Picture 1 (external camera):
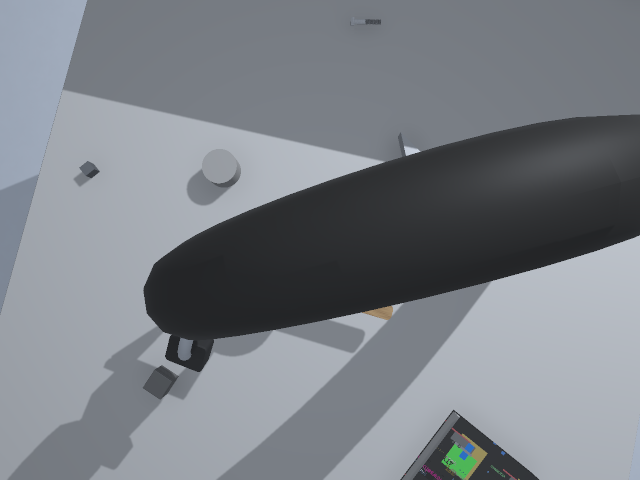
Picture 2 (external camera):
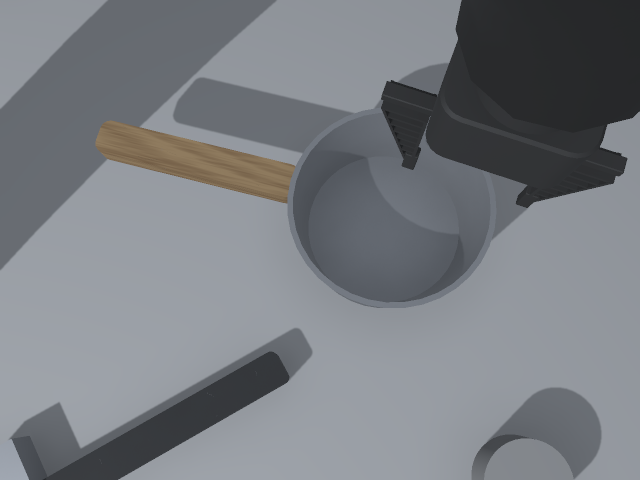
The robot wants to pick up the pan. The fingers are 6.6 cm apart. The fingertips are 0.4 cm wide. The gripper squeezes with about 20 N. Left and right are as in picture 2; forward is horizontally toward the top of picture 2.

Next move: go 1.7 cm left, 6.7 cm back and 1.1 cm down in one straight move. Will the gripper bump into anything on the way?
No
